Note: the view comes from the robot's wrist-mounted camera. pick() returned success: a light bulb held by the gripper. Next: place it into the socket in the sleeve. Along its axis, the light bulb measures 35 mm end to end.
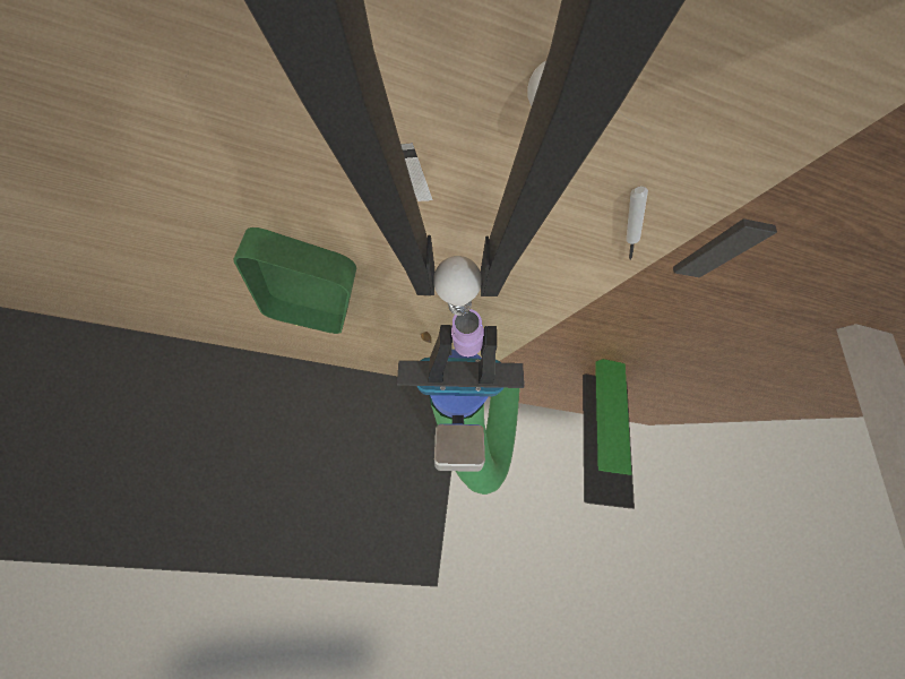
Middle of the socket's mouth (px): (466, 322)
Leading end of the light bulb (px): (459, 305)
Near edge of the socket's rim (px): (467, 333)
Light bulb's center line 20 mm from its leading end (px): (458, 286)
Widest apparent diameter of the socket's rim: 25 px
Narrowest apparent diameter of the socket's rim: 23 px
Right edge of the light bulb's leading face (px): (471, 304)
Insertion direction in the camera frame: [0.06, 0.31, 0.95]
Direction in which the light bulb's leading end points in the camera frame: [0.06, 0.31, 0.95]
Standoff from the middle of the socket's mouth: 14.0 mm
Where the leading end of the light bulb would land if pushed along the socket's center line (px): (461, 315)
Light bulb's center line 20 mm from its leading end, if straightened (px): (458, 286)
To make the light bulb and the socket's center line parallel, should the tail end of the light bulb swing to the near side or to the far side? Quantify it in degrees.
0°
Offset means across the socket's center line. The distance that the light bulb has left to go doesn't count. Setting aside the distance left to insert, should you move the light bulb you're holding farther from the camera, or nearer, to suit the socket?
Nearer
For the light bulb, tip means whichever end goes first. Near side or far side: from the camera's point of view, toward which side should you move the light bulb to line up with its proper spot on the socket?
Near side
